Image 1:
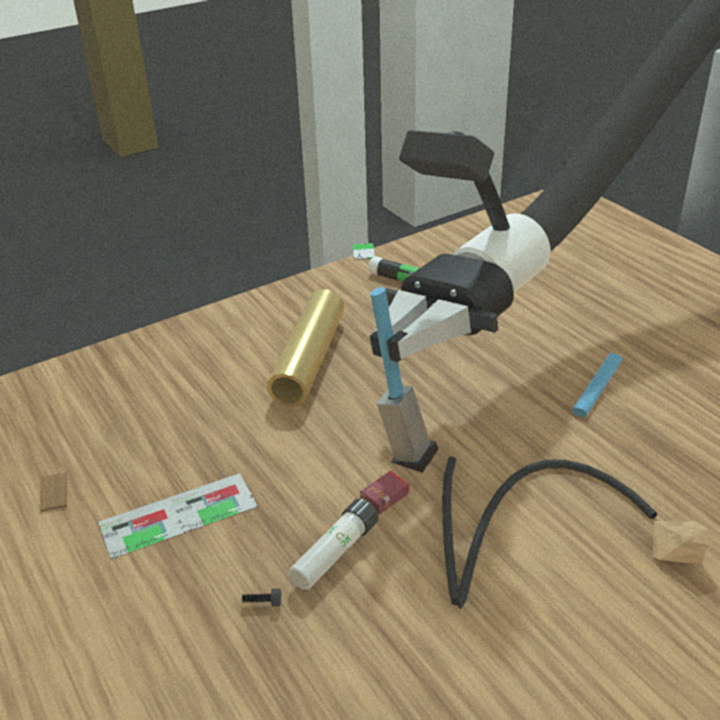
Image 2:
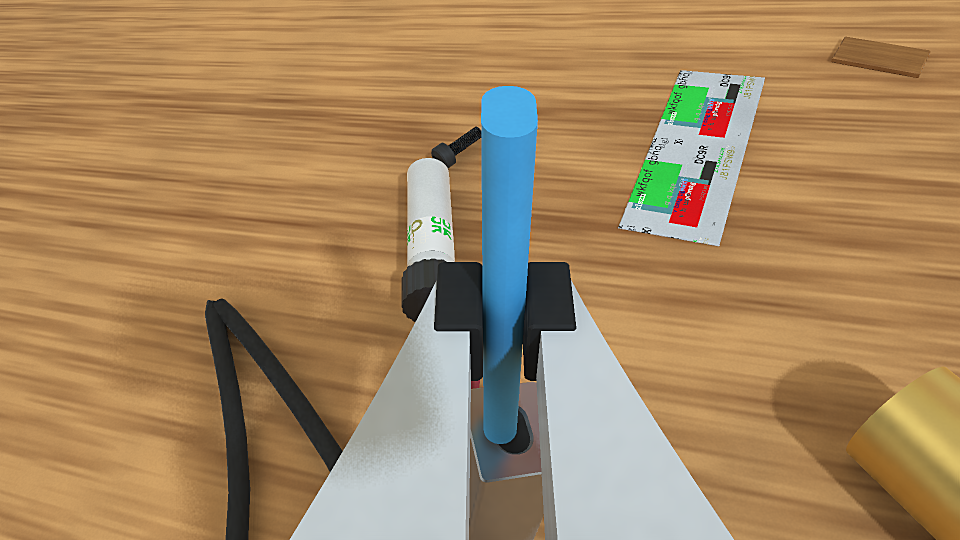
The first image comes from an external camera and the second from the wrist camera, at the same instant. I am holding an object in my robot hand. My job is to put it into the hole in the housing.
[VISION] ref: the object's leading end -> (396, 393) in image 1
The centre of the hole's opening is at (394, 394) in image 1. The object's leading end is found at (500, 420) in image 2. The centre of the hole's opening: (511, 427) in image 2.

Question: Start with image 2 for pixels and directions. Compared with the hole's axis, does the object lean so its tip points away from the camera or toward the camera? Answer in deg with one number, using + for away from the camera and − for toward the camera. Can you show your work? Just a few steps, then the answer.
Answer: If it were straight, the object would be seen about 33° from end-on
It's seen about 29° from end-on
Its rear end leans 33 - 29 = 4° toward the camera, so its tip points away from the camera
Final answer: +4

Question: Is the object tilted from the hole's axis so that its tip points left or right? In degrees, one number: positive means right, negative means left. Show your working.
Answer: Tip at (500, 420)
50 mm back along its center line: (504, 281)
If it were straight, that would be at (537, 275)
The difference has a component of 30.5 px left
At about 5.48 px/mm, that's 30.5 / 5.48 = 5.6 mm
Its rear end leans asin(5.6 / 50) = 6° that way, so its tip points right
Final answer: +6

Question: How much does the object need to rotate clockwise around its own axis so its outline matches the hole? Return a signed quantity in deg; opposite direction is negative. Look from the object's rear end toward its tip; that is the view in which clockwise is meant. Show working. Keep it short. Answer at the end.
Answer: Across its tip, its midline runs from (483, 420) to (516, 420)
Matched to the hole, that would run from (483, 423) to (516, 416)
So it's rolled about 13° clockwise
Final answer: -13

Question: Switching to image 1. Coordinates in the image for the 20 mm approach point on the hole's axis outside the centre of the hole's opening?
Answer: (387, 372)

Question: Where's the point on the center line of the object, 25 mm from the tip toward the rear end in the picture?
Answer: (391, 365)

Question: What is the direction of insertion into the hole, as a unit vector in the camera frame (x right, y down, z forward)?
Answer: [0.29, 0.84, 0.45]

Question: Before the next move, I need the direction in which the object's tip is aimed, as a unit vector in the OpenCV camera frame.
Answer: [0.17, 0.84, 0.51]

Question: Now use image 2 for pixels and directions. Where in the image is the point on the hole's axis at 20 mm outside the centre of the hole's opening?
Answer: (525, 379)

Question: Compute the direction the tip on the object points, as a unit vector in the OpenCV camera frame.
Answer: [0.00, 0.66, 0.75]

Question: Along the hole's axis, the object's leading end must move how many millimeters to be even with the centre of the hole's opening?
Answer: 2.2 mm

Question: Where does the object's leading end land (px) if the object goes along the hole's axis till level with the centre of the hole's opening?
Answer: (498, 424)

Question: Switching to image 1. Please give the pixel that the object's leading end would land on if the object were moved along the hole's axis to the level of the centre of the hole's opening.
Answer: (397, 395)

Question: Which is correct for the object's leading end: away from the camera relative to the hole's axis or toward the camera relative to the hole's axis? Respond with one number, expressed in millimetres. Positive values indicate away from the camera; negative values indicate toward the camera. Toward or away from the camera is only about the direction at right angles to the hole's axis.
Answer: -2.7

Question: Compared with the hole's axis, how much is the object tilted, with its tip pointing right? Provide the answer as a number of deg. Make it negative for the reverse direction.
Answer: -6
